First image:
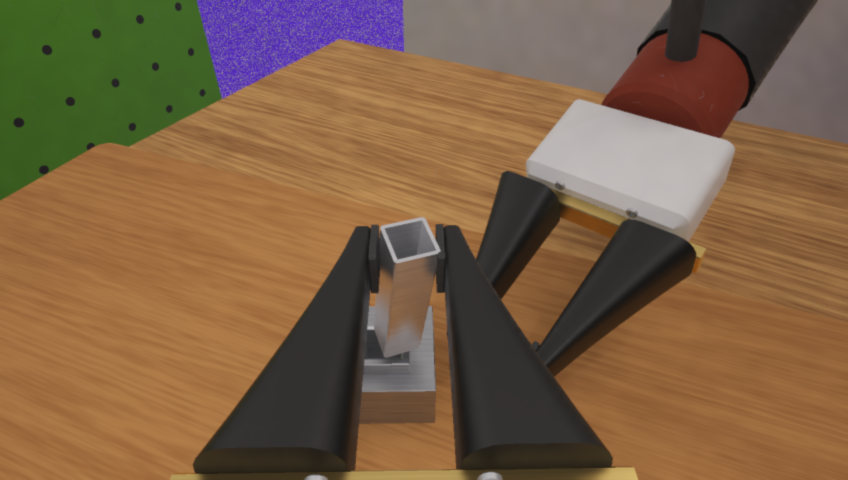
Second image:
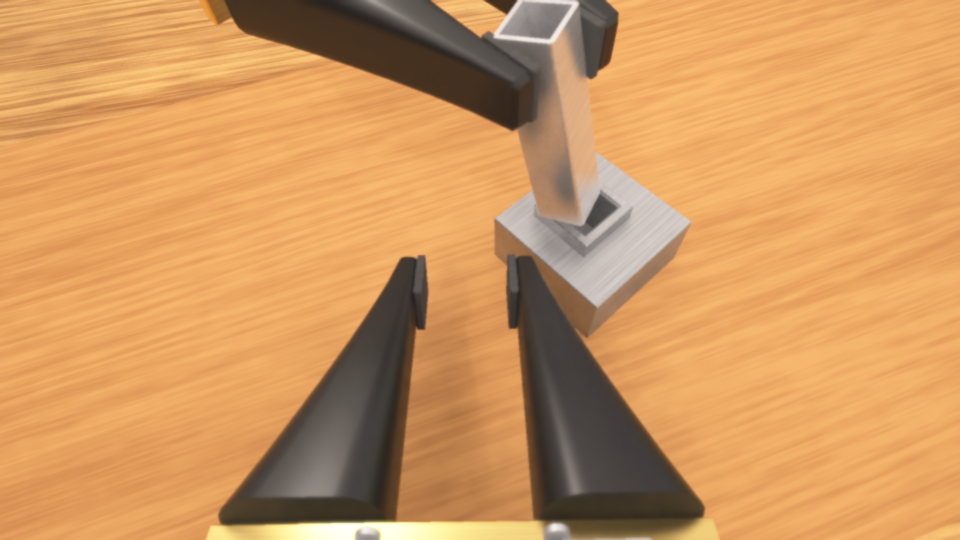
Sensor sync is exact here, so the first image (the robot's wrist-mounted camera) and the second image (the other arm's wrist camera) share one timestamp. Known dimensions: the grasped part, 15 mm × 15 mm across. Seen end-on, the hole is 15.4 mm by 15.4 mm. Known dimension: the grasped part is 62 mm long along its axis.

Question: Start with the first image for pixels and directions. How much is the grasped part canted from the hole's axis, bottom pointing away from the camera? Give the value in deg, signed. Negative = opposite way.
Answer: +12.2
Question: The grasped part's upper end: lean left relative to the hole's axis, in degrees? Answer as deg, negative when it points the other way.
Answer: -4.9
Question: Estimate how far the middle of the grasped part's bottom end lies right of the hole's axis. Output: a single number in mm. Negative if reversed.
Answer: +5.8
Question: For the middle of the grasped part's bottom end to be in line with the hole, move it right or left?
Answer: left
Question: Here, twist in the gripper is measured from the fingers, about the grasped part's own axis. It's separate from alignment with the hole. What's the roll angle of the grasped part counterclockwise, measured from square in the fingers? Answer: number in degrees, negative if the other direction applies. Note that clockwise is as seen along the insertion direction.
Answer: +19.7
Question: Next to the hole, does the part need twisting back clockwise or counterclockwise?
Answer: clockwise
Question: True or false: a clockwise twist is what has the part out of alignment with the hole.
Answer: False
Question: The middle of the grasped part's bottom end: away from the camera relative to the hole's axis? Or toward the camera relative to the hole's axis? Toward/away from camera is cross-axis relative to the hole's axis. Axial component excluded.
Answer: toward
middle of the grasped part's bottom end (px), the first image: (396, 336)
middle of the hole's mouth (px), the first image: (382, 342)
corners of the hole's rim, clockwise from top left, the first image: (364, 328), (401, 327), (401, 357), (362, 357)
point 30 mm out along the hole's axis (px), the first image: (378, 290)
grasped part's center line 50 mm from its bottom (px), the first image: (406, 262)
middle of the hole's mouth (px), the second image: (583, 205)
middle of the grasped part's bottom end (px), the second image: (569, 202)
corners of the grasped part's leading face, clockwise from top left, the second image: (556, 180), (601, 189), (582, 226), (537, 215)
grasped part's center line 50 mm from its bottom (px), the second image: (544, 66)
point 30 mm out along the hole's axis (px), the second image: (597, 139)
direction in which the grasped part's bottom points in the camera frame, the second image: [0.24, 0.56, 0.80]
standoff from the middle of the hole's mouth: 5.3 mm
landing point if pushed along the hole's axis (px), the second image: (567, 212)
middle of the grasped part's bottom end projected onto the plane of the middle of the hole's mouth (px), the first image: (397, 345)
